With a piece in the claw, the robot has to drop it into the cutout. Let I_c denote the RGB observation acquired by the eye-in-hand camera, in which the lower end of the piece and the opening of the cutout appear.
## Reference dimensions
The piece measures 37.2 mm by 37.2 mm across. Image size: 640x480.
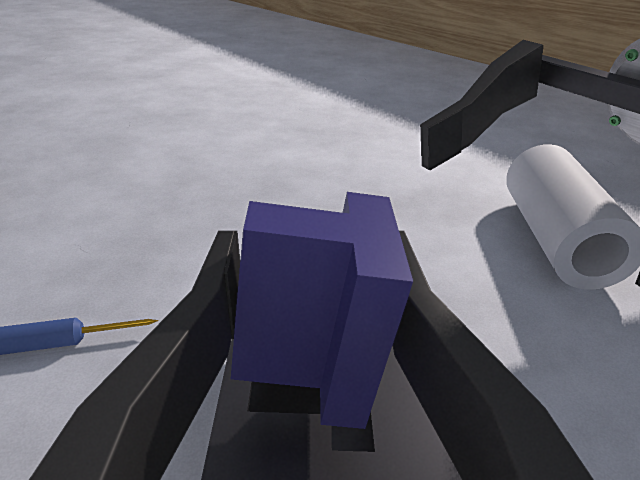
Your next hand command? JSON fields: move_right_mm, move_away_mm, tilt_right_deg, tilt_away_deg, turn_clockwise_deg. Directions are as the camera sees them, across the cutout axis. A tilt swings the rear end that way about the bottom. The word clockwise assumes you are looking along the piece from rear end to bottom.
{"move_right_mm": 4.1, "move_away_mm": 2.0, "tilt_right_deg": -6, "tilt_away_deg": 0, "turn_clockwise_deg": 1}

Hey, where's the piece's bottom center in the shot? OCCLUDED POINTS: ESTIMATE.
(297, 367)

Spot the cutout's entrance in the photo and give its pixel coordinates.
(309, 395)

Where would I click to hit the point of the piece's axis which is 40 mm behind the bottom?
(317, 257)

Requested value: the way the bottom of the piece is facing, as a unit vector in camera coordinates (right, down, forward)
[-0.14, 0.84, 0.53]

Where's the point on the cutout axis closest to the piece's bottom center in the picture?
(311, 362)

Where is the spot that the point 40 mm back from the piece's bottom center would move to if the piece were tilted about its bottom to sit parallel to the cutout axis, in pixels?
(300, 255)

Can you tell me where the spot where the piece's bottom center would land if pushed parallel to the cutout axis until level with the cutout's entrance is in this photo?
(296, 400)

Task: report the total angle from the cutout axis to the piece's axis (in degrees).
6.4°
